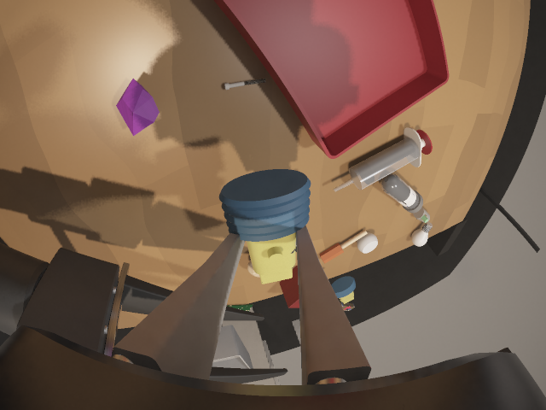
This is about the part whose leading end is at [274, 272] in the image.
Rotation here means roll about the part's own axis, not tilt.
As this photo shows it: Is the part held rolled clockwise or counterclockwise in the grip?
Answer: counterclockwise
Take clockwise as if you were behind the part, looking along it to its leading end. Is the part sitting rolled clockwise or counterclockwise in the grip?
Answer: counterclockwise
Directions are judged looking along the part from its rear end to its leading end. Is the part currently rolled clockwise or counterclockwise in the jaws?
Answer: counterclockwise
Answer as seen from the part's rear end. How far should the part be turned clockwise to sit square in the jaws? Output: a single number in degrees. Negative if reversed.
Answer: 13
